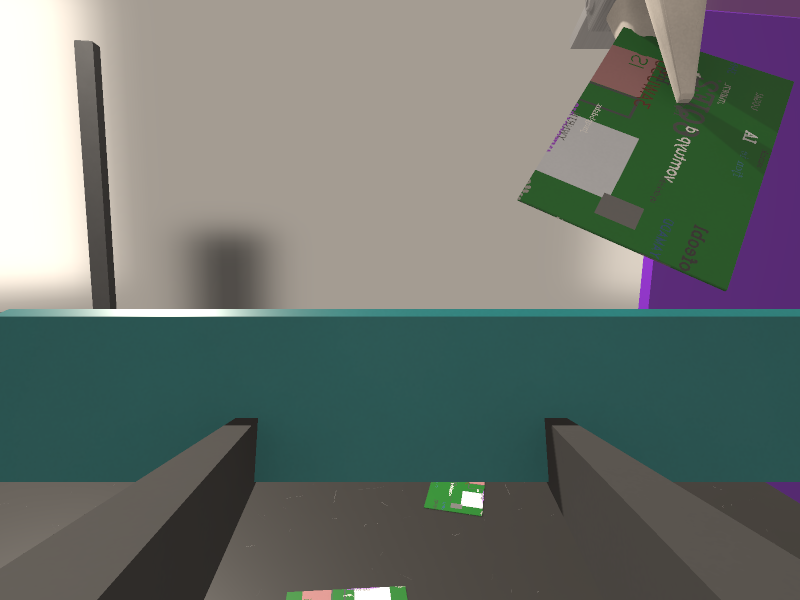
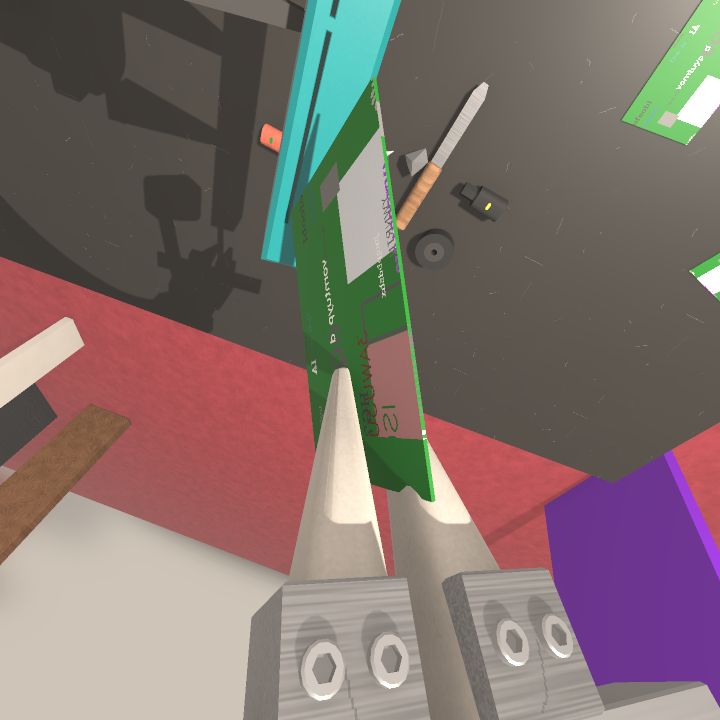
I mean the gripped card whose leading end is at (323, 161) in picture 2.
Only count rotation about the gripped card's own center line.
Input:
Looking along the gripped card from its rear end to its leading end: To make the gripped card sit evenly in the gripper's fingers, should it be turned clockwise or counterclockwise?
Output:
counterclockwise
